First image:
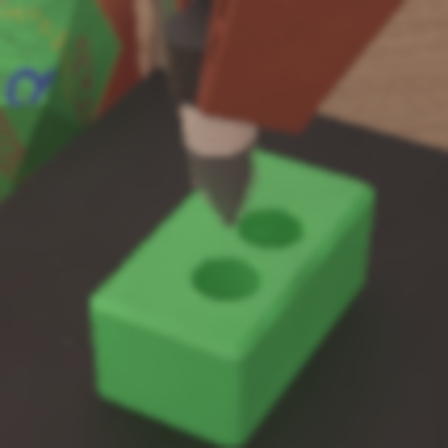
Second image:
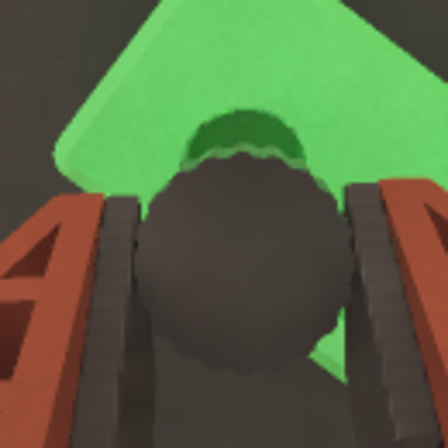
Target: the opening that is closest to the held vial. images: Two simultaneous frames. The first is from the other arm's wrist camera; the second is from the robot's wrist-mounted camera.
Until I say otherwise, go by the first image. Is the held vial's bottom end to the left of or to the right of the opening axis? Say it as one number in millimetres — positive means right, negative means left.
1
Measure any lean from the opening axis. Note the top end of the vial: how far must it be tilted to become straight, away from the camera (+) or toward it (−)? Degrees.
2°
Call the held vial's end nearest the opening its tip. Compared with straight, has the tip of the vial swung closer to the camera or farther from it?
farther
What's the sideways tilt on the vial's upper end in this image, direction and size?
Left, 6°
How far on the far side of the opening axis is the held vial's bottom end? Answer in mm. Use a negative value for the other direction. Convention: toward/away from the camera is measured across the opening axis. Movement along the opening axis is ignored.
0
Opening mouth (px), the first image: (227, 277)
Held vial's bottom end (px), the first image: (231, 225)
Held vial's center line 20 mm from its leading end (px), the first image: (219, 127)
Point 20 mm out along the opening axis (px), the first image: (228, 183)
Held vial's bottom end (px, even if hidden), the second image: (248, 201)
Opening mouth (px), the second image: (245, 172)
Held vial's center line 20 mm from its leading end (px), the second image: (246, 227)
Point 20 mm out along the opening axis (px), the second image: (249, 216)
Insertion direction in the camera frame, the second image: [0.03, -0.17, 0.98]
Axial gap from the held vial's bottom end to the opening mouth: 11 mm
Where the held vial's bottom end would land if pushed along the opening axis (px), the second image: (246, 177)
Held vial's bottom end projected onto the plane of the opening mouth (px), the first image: (230, 276)
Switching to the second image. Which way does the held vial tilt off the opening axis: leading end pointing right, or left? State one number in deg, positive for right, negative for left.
1
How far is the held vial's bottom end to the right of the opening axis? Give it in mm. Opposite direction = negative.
0
